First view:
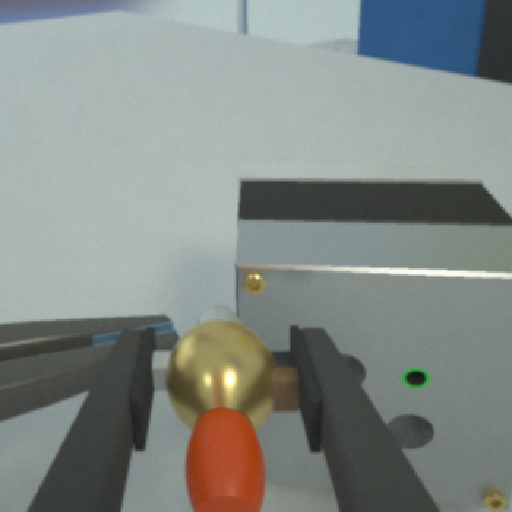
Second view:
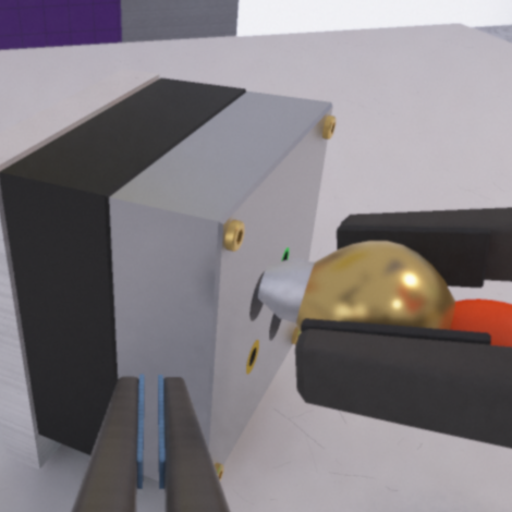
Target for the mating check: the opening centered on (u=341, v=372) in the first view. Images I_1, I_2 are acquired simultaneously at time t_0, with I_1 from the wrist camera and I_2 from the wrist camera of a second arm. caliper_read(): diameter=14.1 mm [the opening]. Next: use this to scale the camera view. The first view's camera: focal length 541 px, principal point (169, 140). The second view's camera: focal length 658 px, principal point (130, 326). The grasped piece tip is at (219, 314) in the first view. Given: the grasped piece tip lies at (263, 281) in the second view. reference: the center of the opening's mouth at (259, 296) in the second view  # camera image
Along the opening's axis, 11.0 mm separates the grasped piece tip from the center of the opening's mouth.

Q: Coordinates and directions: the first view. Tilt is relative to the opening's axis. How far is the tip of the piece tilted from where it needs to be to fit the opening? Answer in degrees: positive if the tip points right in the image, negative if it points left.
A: -5°
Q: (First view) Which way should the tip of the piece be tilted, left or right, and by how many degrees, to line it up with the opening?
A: Right, 5 degrees
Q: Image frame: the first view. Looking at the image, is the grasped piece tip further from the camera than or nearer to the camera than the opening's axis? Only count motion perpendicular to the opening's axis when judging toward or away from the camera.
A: nearer
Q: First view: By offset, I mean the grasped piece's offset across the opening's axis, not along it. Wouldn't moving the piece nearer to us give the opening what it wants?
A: No
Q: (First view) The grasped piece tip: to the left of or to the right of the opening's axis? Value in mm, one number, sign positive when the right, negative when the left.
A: -33.4
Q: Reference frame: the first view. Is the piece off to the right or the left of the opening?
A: It's off to the left.
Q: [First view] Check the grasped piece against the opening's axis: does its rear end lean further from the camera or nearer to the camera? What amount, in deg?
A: 6 deg further
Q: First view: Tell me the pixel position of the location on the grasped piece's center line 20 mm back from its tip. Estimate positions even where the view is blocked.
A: (221, 373)
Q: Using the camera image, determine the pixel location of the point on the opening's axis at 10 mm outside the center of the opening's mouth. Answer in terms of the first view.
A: (346, 399)
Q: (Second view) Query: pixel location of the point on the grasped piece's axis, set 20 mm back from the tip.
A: (365, 309)
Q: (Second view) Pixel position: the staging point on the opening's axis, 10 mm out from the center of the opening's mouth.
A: (295, 305)
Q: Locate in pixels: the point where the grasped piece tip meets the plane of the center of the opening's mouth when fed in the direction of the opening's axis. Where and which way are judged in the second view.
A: (212, 268)
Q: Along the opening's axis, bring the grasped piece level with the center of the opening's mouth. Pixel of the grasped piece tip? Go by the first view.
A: (222, 289)
